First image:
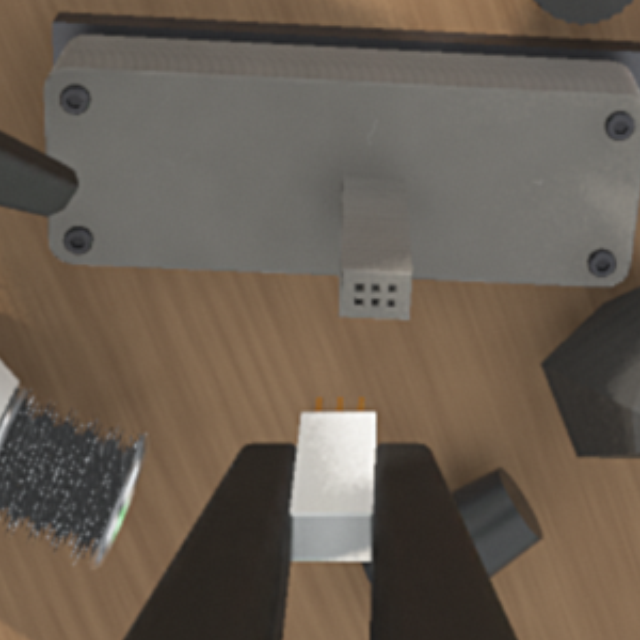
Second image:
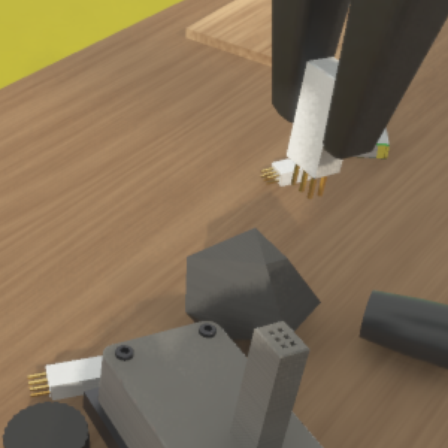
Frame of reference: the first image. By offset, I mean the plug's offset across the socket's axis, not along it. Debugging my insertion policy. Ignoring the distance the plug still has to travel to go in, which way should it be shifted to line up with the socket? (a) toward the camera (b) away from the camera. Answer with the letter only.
b
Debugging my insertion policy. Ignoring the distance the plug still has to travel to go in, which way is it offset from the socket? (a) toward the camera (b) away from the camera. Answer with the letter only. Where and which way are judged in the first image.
a
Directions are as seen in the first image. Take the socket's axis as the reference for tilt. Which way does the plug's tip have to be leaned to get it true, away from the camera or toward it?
Toward
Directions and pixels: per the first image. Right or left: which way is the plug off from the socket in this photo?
It's off to the left.
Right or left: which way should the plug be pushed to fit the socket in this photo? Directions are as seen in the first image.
It should be pushed to the right.
